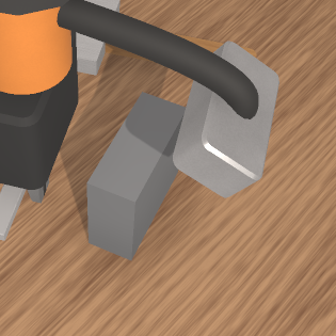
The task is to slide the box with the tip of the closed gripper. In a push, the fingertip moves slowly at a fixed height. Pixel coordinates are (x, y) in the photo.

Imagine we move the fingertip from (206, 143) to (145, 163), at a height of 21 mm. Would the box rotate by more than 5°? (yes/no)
yes
